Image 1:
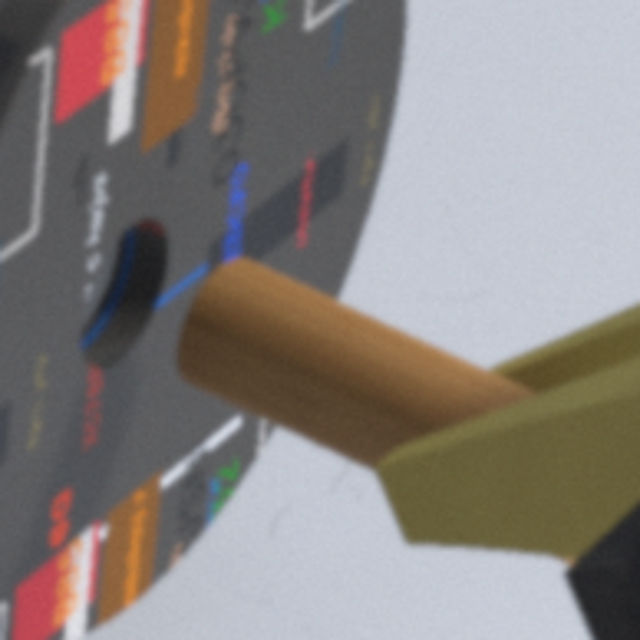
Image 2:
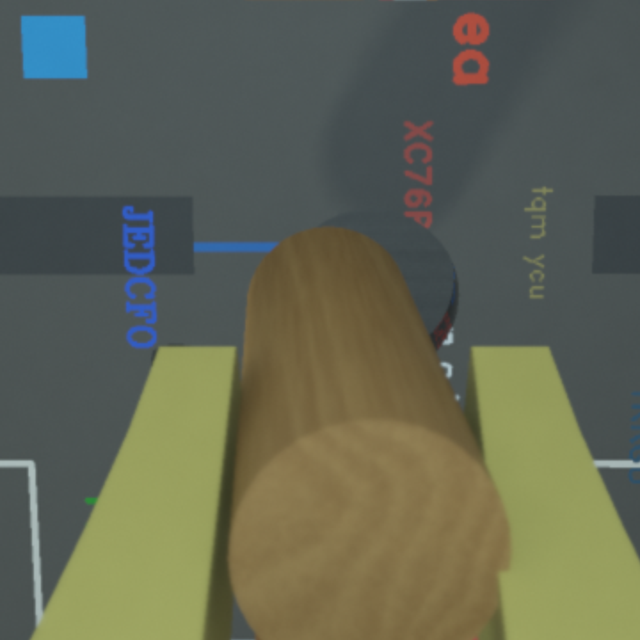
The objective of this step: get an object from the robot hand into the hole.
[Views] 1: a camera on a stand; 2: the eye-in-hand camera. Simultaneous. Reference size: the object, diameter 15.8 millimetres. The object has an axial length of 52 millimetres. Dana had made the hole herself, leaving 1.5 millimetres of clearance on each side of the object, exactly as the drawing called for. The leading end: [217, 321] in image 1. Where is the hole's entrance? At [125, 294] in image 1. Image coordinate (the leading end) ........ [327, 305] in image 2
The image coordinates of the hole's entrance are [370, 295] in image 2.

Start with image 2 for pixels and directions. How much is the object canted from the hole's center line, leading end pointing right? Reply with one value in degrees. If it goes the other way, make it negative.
-4
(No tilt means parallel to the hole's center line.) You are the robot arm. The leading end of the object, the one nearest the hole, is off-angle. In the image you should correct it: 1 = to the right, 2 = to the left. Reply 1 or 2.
1
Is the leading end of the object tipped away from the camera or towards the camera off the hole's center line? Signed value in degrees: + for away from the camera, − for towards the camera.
1
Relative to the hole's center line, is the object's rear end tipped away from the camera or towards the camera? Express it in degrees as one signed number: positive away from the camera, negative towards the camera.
-1
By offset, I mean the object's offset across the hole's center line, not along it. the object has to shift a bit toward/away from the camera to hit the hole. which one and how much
away, 2 mm
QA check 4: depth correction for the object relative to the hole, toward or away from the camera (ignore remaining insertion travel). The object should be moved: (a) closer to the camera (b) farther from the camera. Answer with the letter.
b
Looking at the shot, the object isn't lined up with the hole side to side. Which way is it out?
Left
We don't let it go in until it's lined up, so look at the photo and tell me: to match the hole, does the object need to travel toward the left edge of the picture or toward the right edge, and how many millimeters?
Toward the right edge, 4 mm
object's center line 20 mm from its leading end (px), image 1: [361, 389]
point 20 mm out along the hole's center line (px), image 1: [274, 355]
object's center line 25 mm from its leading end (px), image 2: [342, 391]
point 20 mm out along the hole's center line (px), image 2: [373, 355]
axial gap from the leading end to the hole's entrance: 10 mm
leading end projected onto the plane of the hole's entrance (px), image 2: [329, 279]
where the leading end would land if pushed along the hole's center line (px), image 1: [144, 291]
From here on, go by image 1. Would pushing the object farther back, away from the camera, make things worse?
Yes
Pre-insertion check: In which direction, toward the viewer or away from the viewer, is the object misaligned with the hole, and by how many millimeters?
Away from the viewer, 5 mm
